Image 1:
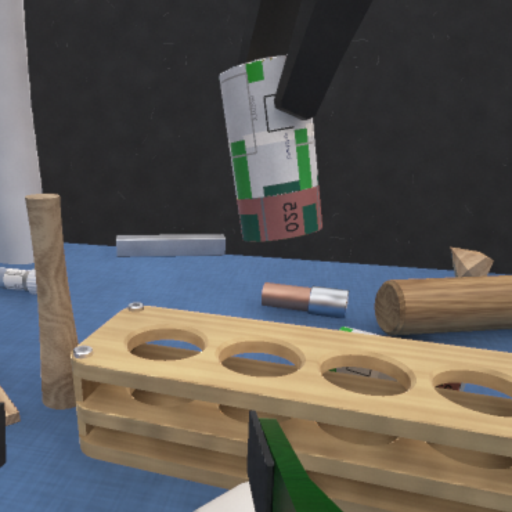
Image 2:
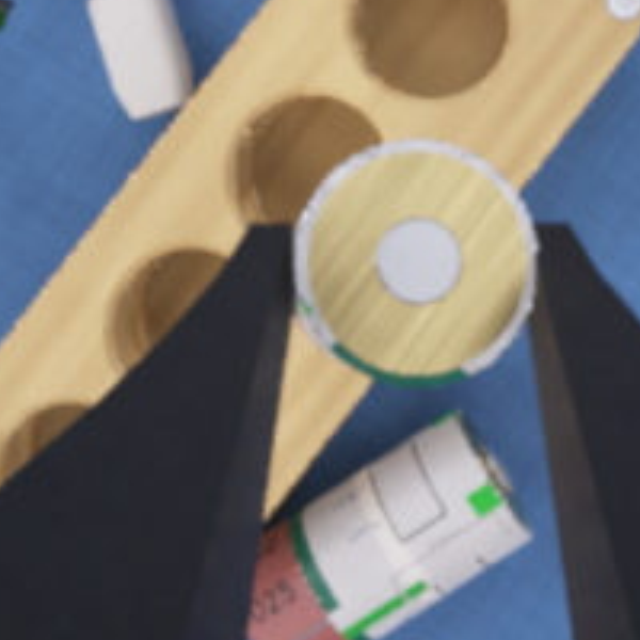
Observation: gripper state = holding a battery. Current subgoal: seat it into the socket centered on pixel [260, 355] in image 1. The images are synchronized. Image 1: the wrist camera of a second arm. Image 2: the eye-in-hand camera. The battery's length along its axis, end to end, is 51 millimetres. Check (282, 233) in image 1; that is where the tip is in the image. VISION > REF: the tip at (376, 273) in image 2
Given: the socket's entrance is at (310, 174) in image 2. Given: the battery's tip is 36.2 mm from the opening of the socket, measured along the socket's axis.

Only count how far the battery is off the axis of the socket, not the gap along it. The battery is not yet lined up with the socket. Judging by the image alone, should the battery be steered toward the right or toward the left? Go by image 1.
Toward the left

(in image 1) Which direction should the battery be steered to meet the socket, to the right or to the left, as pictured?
It should be steered to the left.

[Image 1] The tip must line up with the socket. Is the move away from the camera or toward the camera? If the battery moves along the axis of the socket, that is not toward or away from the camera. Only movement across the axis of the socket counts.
toward

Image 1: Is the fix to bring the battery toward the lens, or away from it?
Toward the lens, 17.8 mm.

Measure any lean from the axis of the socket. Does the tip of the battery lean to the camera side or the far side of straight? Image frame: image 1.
It leans to the camera side, by 3.8°.

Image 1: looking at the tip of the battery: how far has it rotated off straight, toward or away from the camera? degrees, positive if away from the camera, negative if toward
-3.8°

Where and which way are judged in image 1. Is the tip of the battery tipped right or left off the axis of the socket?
right
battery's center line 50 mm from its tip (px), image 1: (262, 66)
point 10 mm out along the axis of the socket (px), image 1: (262, 327)
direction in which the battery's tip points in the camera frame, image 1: [0.17, 0.93, 0.31]
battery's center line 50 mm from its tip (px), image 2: (418, 261)
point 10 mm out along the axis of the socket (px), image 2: (303, 176)
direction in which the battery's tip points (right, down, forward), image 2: [-0.11, 0.19, 0.98]
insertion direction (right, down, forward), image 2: [0.04, 0.05, 1.00]
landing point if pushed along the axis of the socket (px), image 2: (391, 248)
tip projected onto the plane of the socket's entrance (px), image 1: (273, 333)

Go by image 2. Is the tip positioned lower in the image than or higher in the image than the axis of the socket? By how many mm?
lower, 12.3 mm
